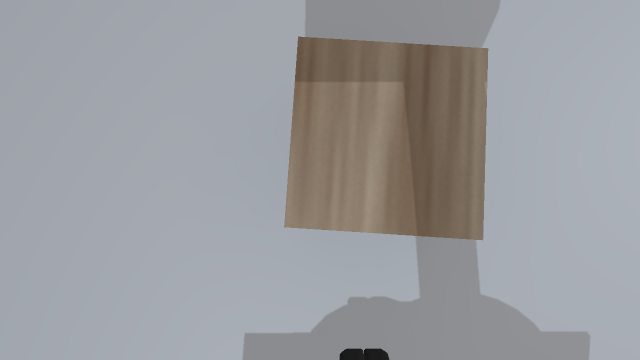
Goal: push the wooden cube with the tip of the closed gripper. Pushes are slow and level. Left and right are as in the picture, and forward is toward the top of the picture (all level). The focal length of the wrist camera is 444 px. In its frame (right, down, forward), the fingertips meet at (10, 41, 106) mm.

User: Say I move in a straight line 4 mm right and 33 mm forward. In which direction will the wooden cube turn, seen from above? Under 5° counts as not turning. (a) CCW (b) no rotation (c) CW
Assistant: b
